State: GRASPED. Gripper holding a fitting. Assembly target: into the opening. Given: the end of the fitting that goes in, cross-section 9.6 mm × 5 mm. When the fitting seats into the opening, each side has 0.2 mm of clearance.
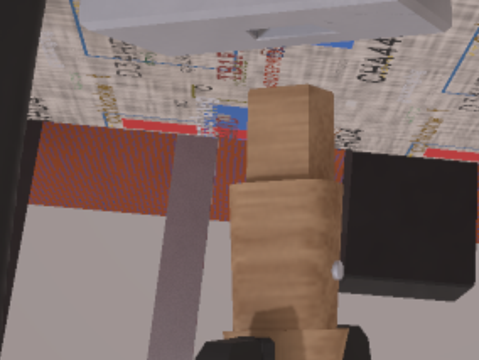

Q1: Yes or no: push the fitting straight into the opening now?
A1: No. Tilt the fitting's back end 3.9 degrees away from the camera, pivoting on its tip. Then slide it straight in.
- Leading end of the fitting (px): [287, 90]
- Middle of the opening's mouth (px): [288, 32]
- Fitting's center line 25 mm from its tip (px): [285, 317]
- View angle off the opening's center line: 78.4 degrees
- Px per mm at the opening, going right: 8.8
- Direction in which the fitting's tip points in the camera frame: [-0.02, -0.97, 0.26]
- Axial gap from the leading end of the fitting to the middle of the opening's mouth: 6.8 mm
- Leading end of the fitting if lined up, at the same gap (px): [288, 90]
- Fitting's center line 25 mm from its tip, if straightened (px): [288, 317]
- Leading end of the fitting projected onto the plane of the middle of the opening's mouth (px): [286, 32]
